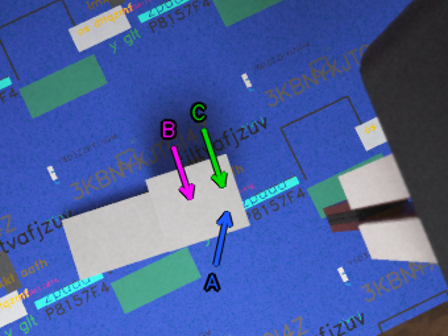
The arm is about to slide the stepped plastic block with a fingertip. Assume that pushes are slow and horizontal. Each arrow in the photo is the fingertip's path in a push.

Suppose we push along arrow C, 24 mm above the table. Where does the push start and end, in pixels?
From (203, 130) to (222, 185)

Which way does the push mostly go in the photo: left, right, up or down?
down

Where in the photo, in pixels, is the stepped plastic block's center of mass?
(181, 212)

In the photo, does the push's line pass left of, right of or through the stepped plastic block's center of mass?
Right of it

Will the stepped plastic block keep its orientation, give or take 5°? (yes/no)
no
